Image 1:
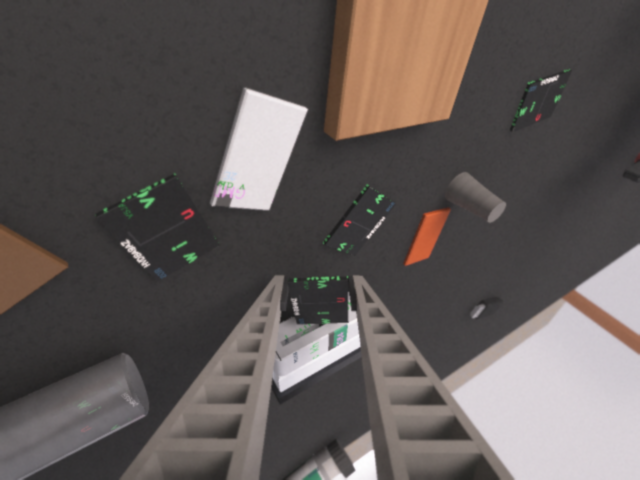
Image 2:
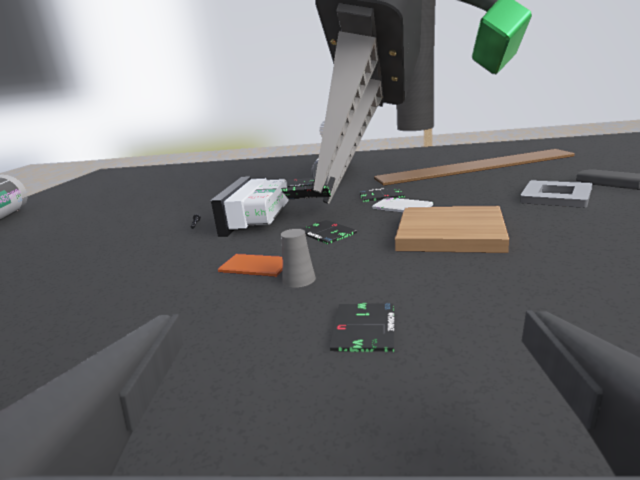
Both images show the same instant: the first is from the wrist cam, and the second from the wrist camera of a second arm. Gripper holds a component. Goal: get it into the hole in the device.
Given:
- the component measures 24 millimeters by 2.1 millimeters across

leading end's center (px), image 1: (322, 321)
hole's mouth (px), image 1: (304, 332)
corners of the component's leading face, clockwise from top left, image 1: (296, 320), (348, 319), (348, 323), (296, 324)
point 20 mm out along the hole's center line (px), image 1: (303, 306)
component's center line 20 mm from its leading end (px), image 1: (319, 296)
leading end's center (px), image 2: (284, 193)
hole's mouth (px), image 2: (281, 194)
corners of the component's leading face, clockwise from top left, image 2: (281, 187), (288, 196), (288, 199), (281, 190)
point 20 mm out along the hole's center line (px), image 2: (307, 192)
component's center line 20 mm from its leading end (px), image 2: (312, 192)
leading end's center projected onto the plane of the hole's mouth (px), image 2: (277, 194)
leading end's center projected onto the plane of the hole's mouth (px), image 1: (322, 327)

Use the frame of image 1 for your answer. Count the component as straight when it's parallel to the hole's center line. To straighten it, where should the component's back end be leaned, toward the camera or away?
It should be leaned away from the camera.

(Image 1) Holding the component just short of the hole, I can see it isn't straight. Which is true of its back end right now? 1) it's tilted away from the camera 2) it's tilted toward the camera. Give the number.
2

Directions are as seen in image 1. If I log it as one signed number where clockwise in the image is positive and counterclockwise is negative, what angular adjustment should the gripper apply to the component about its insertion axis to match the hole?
-32°

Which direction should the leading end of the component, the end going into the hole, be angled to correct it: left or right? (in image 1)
left

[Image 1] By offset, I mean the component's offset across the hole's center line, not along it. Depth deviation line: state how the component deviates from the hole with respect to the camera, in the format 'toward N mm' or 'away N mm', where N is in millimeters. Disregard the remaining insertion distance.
away 2.1 mm

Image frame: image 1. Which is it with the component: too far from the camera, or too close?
Too far from the camera, 2.1 mm.

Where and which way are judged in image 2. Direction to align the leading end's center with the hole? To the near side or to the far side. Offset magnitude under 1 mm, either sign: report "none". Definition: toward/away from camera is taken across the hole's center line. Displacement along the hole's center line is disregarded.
far side

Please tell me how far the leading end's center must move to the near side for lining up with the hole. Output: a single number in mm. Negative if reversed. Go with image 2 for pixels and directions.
-8.6
